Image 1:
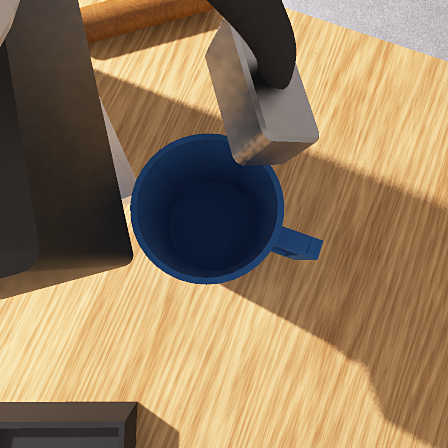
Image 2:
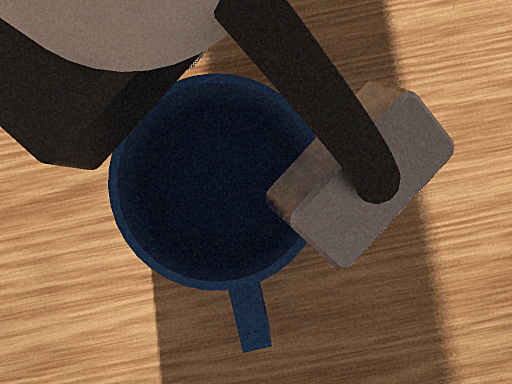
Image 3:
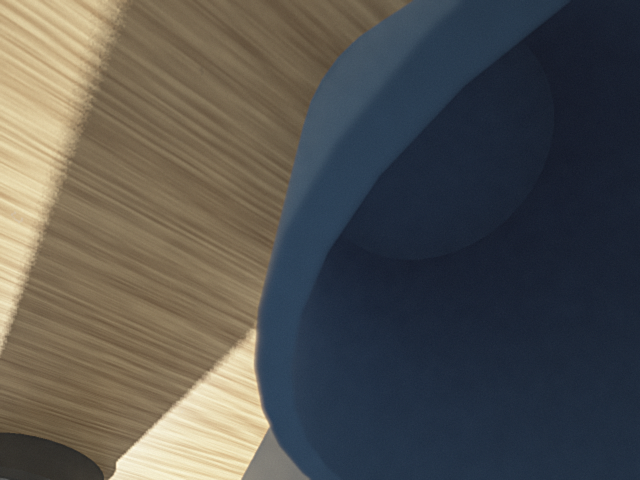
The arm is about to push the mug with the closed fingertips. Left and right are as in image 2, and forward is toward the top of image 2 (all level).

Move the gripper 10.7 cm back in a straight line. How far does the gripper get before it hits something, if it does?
About 0.3 cm
